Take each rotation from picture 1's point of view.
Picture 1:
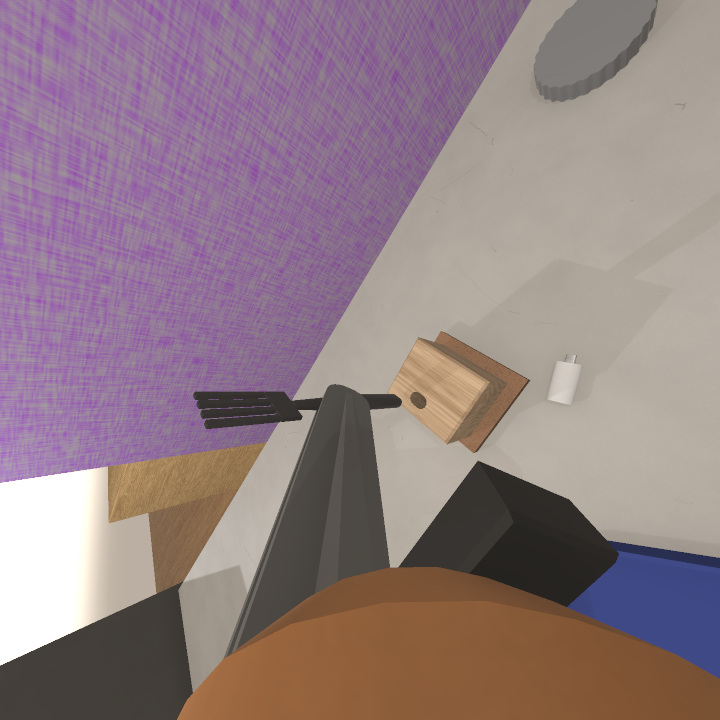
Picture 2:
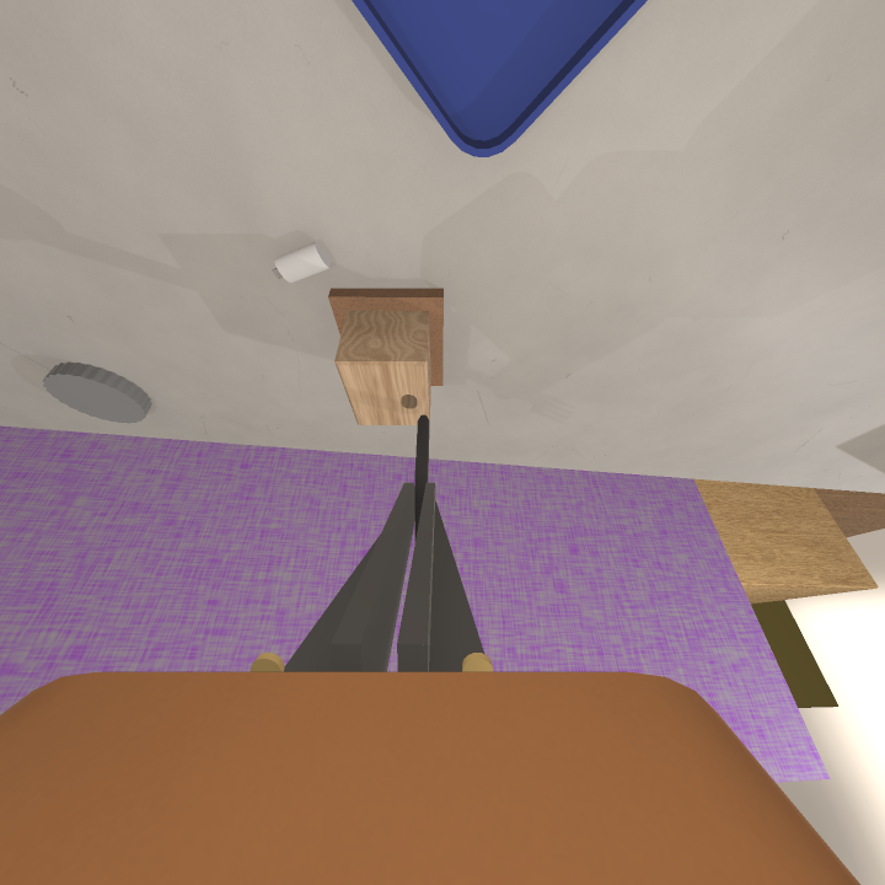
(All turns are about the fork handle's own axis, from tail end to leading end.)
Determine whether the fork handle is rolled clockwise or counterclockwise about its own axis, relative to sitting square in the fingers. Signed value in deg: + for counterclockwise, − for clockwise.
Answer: 0
